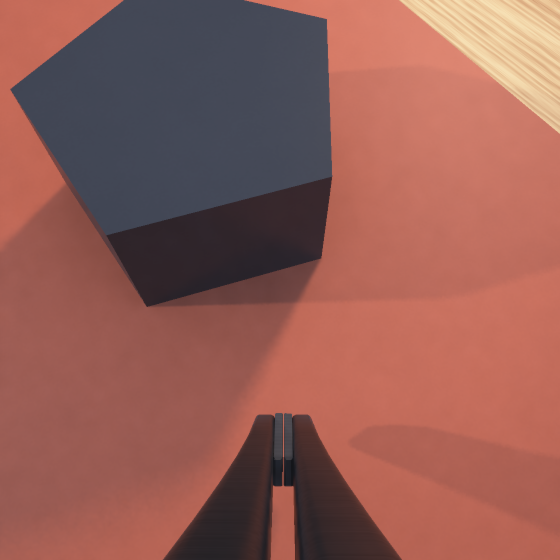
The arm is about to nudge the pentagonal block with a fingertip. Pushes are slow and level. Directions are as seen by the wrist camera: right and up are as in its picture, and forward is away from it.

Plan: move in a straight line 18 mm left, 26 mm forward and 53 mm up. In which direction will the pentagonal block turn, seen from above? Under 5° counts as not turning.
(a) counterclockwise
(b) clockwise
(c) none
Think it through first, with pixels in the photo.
The push goes from (283, 425) to (219, 214).
In the photo, it goes mostly up.
The center of mass is at (197, 142). Projected to the push's height, it's at (201, 161).
The push's line passes through the center of mass.
Pushing up, through the center of mass, slides it with almost no turn.
Answer: c

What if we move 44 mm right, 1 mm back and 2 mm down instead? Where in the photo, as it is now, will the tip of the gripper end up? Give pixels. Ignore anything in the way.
(470, 433)
